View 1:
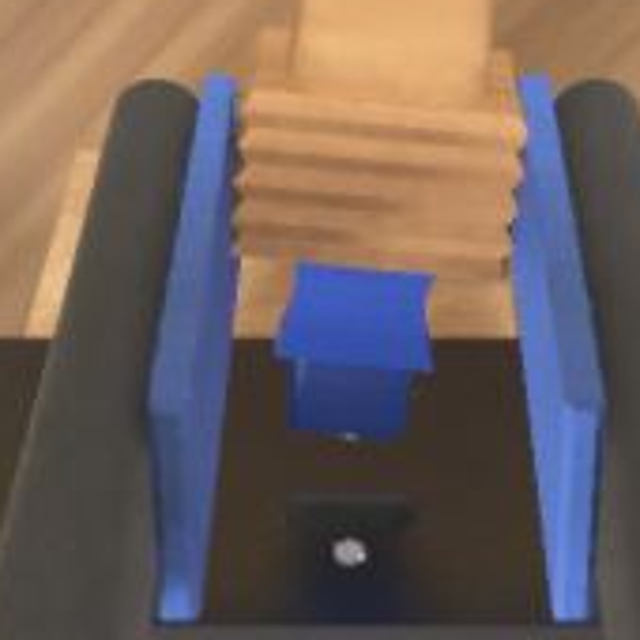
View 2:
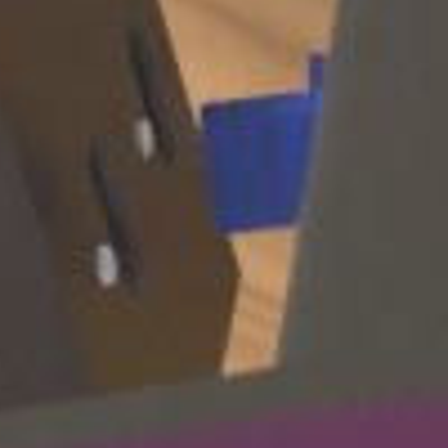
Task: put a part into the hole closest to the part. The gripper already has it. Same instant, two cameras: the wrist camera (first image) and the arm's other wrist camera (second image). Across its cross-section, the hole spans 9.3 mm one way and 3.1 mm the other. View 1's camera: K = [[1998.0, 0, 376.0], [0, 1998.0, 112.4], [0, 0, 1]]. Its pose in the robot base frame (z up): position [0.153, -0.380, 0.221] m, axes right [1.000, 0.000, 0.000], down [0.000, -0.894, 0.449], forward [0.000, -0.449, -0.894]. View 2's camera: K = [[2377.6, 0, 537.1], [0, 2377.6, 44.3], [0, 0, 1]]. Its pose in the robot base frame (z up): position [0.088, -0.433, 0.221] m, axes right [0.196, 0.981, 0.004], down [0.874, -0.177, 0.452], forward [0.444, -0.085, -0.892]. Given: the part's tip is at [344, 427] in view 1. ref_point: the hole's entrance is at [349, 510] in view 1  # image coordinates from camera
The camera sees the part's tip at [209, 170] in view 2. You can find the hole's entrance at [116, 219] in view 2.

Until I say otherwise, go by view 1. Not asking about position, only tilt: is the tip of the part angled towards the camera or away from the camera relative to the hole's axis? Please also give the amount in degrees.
towards, 5 degrees

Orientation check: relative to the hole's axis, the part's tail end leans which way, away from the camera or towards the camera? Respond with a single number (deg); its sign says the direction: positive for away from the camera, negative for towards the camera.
5

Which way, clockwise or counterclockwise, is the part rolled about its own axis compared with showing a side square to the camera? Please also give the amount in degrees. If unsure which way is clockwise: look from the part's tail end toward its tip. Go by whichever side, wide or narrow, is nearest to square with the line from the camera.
counterclockwise, 3 degrees

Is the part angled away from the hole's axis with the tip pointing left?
yes

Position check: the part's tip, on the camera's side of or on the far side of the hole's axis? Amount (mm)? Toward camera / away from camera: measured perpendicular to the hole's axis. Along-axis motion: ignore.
far side, 3.1 mm

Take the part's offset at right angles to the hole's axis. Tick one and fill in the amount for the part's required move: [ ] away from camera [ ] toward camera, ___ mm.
Toward camera, 3.1 mm
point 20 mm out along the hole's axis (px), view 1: [347, 269]
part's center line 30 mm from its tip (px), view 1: [391, 34]
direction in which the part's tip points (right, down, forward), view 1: [-0.11, 0.92, 0.37]
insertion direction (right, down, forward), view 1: [0.00, 0.89, 0.45]
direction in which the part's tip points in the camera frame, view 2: [-0.99, 0.12, -0.04]
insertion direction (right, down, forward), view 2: [-0.98, 0.18, 0.09]
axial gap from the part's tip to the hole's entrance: 5.1 mm
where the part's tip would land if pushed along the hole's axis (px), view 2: [122, 185]
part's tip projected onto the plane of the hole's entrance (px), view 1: [344, 484]

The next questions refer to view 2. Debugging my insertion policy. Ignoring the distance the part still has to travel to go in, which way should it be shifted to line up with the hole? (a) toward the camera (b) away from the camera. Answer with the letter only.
a
